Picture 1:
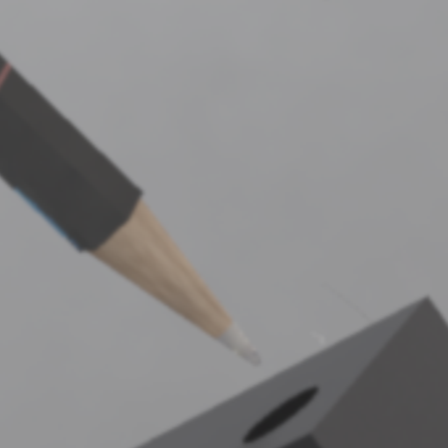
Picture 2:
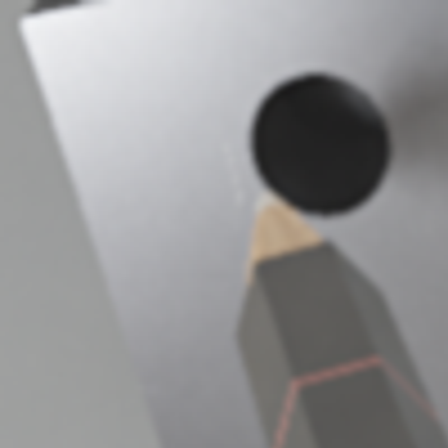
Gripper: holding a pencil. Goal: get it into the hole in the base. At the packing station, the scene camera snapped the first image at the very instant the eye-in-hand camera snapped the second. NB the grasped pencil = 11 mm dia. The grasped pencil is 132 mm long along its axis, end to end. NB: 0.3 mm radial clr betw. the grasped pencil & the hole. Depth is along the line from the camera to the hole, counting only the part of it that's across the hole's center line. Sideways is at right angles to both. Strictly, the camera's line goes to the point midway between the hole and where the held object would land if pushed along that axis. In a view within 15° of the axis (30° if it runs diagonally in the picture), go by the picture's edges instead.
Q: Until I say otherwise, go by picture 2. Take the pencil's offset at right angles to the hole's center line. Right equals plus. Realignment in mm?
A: 2.7 mm

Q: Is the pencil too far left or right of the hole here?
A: left

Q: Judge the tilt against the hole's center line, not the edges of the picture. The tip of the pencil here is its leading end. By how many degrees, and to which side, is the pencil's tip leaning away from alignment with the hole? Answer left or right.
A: 12 degrees, left

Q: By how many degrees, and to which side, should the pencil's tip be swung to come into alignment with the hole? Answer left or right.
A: 12 degrees, right

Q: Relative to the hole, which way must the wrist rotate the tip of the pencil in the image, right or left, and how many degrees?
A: Right, 12 degrees

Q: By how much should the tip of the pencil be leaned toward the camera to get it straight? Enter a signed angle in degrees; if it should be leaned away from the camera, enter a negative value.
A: 6°

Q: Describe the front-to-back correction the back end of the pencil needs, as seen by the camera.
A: Leaning away from the camera

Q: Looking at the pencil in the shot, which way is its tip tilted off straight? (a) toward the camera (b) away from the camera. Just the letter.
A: b

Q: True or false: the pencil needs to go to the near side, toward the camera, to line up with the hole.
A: True

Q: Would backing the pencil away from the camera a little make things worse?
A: Yes
